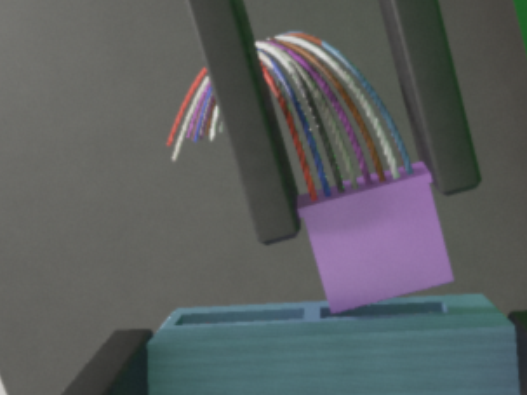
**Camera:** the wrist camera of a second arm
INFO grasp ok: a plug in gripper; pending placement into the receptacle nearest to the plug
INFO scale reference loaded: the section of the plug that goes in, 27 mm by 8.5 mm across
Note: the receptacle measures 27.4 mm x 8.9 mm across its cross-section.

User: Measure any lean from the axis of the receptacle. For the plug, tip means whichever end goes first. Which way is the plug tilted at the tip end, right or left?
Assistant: Right

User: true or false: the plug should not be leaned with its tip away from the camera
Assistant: true

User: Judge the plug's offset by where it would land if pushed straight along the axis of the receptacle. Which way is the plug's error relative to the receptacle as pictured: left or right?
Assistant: Right

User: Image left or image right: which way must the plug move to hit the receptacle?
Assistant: Image left
